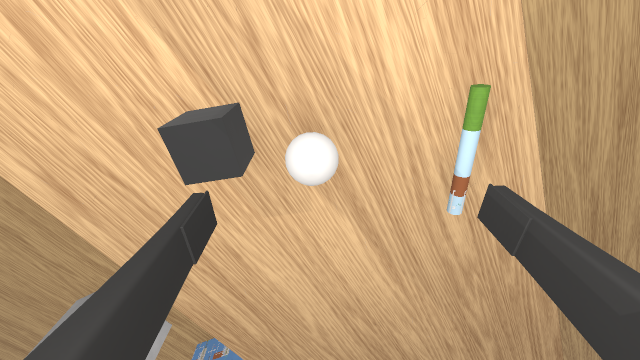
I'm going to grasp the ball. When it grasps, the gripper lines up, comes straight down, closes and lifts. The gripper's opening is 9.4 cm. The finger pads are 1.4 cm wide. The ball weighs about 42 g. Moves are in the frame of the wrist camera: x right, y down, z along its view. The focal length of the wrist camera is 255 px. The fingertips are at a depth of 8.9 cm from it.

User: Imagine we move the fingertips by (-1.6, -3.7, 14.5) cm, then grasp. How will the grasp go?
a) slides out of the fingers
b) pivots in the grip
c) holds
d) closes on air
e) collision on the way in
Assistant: c

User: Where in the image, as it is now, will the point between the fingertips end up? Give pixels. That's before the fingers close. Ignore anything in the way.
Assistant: (313, 149)

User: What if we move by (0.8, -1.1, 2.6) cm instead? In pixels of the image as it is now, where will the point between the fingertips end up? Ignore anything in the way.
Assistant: (360, 174)

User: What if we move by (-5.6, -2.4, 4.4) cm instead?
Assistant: (231, 150)

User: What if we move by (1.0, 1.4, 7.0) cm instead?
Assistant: (351, 215)

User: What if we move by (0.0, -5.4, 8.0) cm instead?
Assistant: (334, 110)

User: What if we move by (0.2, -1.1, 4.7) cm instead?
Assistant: (342, 176)

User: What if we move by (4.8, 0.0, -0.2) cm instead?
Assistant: (489, 204)

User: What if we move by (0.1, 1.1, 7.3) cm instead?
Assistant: (337, 210)

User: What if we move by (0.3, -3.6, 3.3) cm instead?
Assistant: (346, 122)
